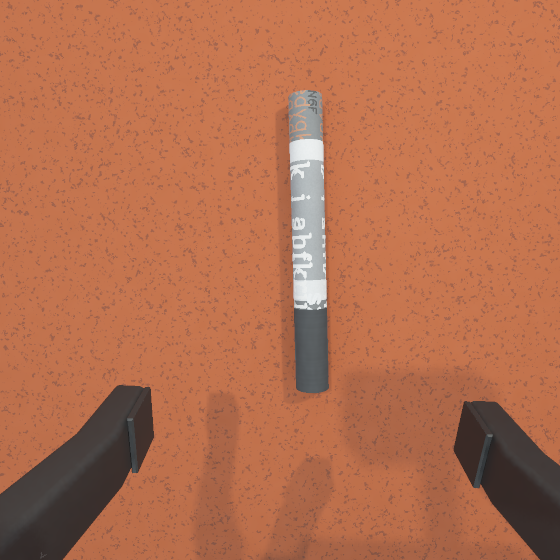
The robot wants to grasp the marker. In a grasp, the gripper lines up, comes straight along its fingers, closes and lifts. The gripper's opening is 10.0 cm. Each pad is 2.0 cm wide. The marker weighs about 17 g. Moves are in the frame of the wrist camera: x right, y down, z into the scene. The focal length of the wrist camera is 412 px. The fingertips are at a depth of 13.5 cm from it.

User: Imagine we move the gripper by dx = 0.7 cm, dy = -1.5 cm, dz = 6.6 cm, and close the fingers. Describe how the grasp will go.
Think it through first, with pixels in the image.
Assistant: Open fingertips: [207, 337] and [413, 346]
Their height above the table: 1.0 cm
Way in: clear.
The fingers overlap it by 0.9 cm from their tips.
Width at the pads: 1.6 cm
Once gripped, the pads press on it about 5° from head-on.
Weight: about 17 g
Center of mass: [308, 246]
The pads can hold that.
Answer: It's held firmly, and lifts cleanly.
